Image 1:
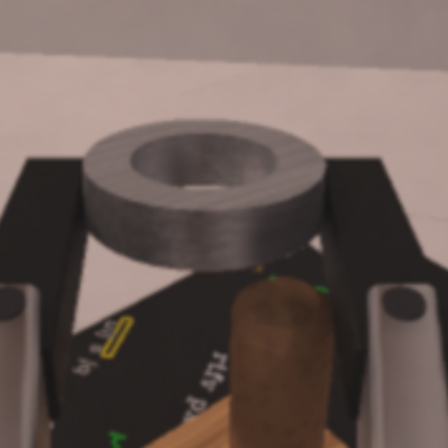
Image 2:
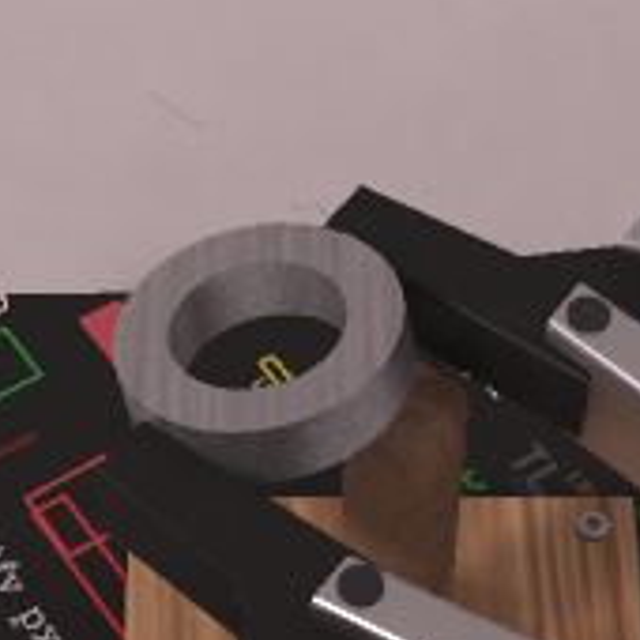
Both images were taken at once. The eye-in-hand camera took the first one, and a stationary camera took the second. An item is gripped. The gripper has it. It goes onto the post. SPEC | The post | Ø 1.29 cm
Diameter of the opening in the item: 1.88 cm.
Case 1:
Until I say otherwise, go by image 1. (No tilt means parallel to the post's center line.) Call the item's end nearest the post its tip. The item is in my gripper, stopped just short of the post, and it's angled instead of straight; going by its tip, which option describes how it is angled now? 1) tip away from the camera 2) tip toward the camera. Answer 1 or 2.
2

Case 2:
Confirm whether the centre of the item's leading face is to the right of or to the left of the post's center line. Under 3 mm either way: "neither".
Left

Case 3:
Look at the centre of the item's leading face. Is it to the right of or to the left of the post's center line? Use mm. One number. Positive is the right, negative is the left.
-10.4

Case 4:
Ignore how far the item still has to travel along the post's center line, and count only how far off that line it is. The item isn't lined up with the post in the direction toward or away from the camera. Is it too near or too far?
Too far

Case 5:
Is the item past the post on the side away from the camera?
Yes

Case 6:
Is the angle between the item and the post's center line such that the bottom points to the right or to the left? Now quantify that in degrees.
0°
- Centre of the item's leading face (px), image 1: (203, 215)
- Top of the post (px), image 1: (284, 302)
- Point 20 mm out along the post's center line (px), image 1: (292, 169)
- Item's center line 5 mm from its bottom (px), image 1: (204, 179)
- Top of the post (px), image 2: (407, 393)
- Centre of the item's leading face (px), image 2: (270, 377)
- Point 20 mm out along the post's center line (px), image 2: (415, 275)
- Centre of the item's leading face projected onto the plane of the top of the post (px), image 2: (270, 405)
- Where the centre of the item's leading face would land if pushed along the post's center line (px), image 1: (203, 244)
